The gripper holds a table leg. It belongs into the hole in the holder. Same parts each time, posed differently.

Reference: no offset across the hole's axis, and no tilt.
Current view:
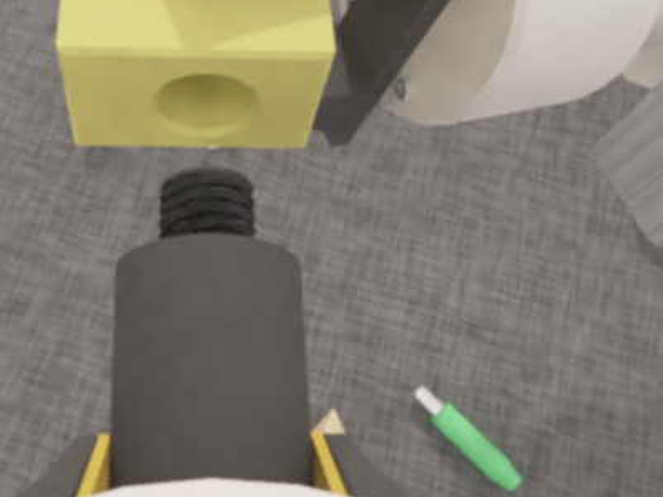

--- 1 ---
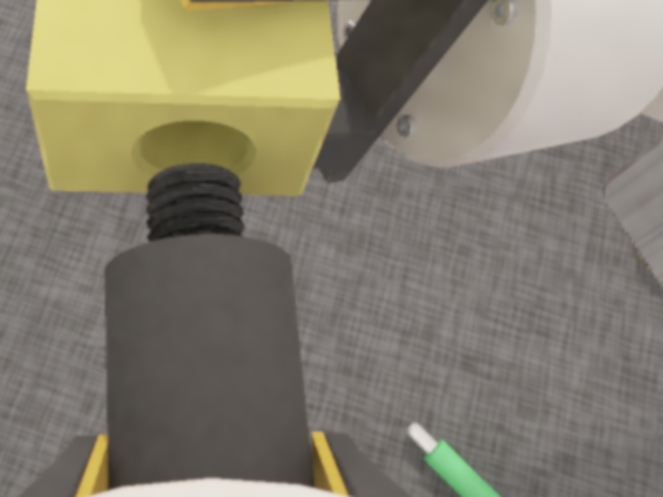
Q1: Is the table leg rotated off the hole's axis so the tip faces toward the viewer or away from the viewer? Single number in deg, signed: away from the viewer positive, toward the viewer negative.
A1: -2
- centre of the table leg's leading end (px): (193, 183)

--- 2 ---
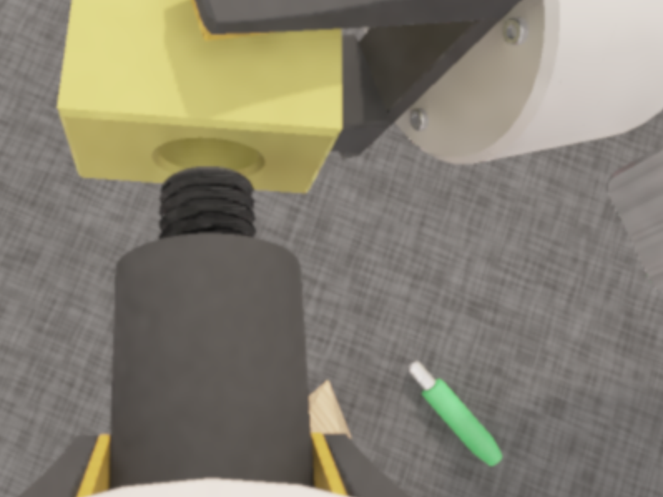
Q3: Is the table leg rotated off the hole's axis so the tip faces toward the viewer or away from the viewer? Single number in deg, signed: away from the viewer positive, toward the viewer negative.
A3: 9
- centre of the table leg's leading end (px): (206, 187)
